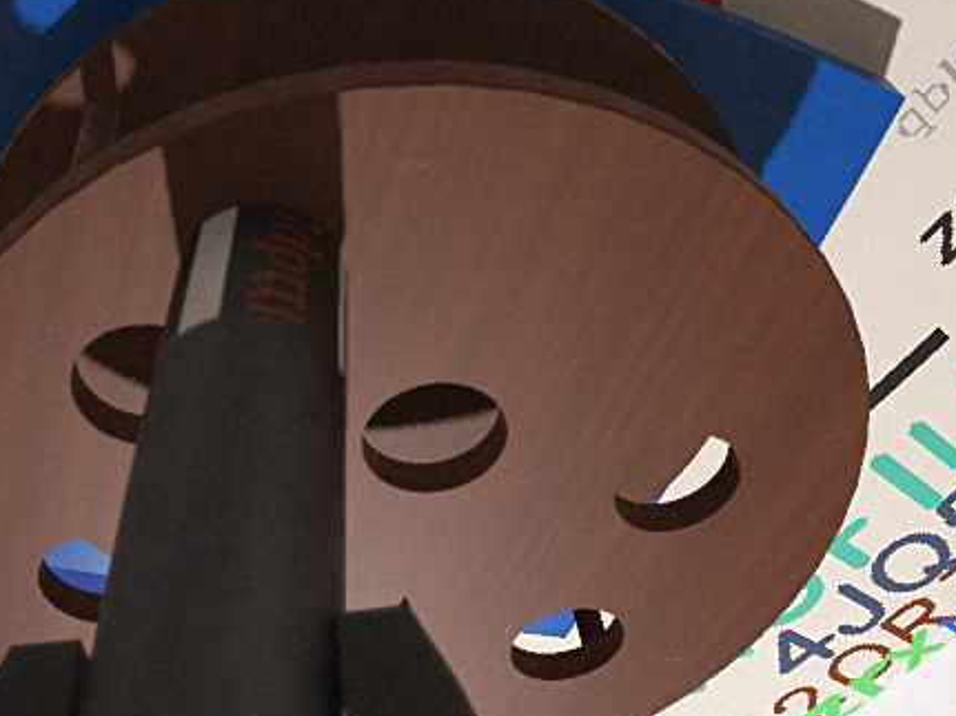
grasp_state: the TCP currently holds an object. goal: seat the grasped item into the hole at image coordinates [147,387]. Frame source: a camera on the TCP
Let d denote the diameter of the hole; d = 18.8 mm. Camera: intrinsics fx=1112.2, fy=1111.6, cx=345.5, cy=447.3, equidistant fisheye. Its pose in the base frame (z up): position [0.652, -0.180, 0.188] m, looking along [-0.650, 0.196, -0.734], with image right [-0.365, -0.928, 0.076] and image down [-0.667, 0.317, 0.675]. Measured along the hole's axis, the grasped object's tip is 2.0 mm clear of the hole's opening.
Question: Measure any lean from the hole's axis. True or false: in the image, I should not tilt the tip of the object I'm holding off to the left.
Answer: False
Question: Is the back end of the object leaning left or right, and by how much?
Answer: Left, 5°
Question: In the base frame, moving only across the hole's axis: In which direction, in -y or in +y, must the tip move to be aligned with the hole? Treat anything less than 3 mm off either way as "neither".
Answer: +y
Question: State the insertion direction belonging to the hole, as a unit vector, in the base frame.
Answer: [0.00, 0.00, -1.00]
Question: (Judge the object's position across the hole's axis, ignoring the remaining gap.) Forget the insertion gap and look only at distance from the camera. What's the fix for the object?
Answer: Move it away from the camera.
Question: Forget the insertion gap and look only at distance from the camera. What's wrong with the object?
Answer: Too close to the camera.
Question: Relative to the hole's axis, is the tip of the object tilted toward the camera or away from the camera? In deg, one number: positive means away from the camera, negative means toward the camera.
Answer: 2
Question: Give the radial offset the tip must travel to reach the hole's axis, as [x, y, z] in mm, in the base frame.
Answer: [-9.8, 19.4, 0.0]
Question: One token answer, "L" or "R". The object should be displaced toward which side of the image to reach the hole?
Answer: L
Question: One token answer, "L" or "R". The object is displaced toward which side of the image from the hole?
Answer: R
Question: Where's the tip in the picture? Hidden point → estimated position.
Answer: (263, 277)
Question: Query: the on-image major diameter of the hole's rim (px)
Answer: 156 px
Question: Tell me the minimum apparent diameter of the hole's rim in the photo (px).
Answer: 121 px
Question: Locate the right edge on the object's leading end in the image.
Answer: (346, 284)
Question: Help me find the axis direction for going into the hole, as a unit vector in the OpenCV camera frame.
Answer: [-0.08, -0.67, 0.73]
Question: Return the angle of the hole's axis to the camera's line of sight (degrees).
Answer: 40 deg
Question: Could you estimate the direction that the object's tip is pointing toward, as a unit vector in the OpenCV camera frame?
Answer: [0.00, -0.64, 0.76]
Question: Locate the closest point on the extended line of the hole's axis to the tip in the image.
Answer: (146, 398)
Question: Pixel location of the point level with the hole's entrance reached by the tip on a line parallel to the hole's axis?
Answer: (262, 267)
